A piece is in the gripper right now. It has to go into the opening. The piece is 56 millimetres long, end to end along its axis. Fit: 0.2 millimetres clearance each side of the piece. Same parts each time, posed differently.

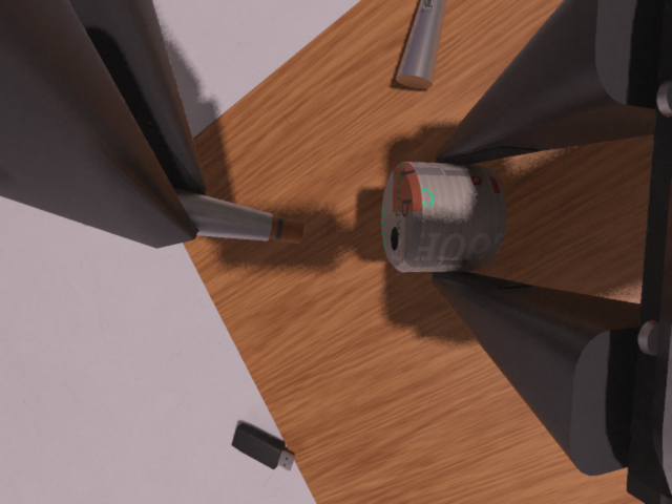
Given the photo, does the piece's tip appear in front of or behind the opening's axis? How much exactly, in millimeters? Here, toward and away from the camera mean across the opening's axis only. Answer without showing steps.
1 mm behind

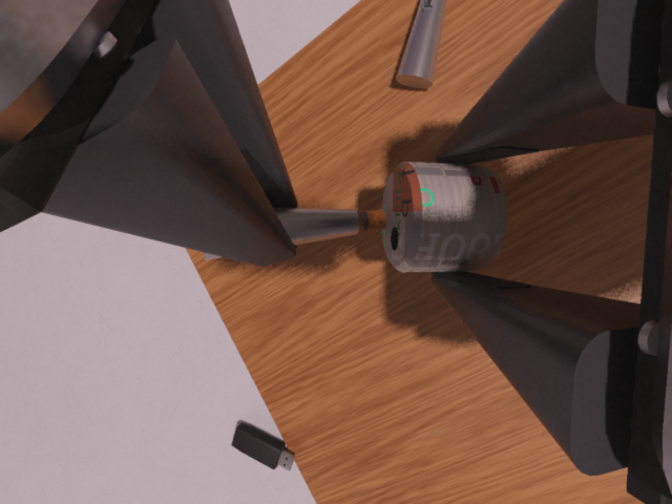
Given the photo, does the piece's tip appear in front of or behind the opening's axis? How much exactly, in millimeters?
9 mm behind

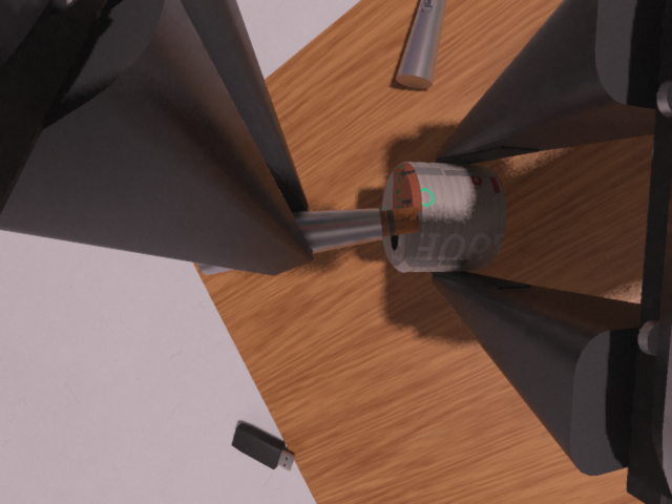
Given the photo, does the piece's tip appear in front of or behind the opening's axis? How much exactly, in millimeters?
21 mm in front

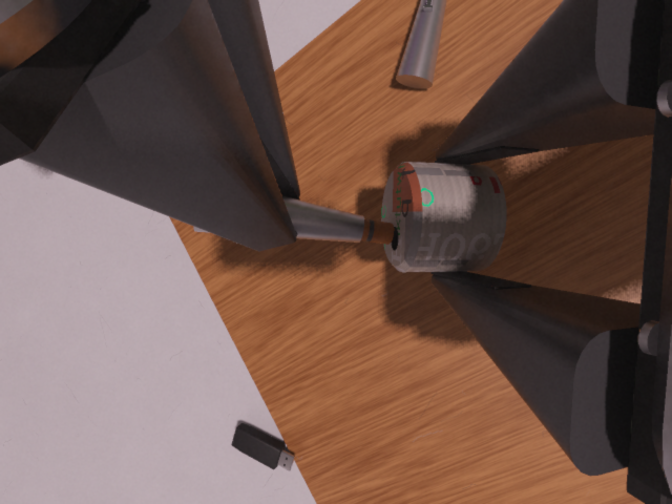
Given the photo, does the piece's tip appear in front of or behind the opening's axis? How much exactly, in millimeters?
1 mm in front

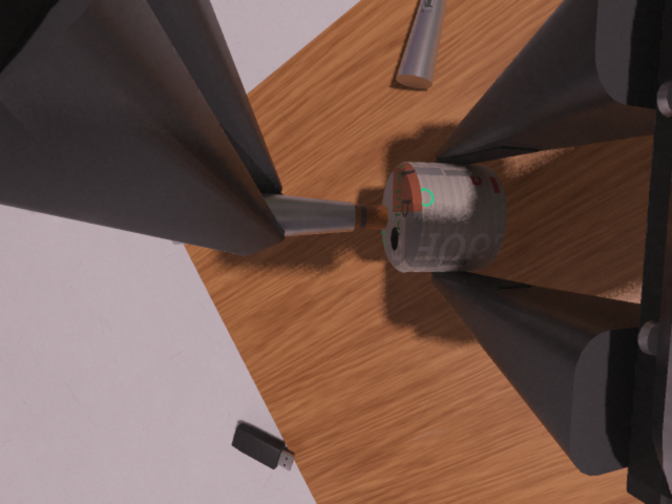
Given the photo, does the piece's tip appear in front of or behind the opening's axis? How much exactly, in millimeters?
9 mm in front

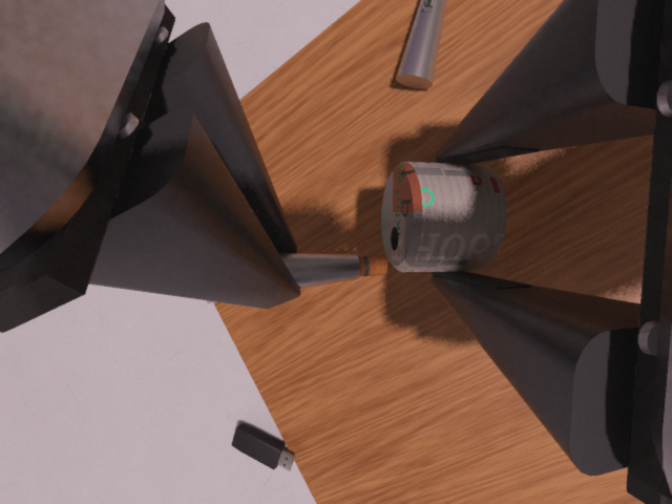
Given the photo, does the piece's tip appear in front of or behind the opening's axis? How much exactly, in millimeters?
9 mm behind
